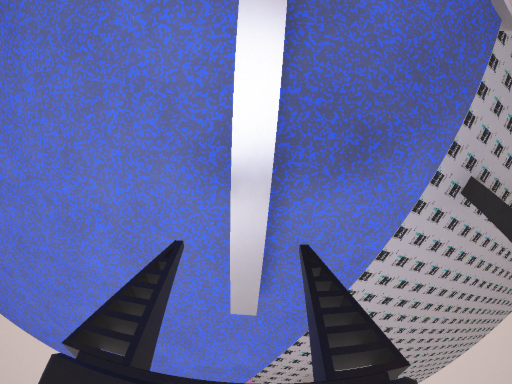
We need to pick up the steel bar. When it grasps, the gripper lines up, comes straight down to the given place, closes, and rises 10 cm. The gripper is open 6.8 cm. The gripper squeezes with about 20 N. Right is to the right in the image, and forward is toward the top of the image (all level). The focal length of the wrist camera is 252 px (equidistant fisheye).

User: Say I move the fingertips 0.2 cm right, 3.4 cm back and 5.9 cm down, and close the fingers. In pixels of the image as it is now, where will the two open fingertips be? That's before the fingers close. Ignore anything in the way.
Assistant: (210, 229) and (290, 231)

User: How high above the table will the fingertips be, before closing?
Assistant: 0.8 cm

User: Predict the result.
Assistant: It swings in the fingers, since they grip too far from its center of mass.

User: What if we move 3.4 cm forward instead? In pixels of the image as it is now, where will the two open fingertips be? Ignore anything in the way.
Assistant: (174, 193) and (305, 196)

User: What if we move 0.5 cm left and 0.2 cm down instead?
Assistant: (176, 241) and (290, 245)

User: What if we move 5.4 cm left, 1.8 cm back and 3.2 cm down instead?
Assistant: (134, 230) and (217, 236)

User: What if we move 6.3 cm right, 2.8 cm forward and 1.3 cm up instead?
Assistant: (298, 218) and (418, 218)

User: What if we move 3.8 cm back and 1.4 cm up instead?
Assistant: (189, 300) and (294, 305)

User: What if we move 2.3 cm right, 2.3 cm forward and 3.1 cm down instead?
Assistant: (226, 184) and (331, 187)

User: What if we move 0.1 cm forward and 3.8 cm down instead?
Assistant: (197, 208) and (292, 210)
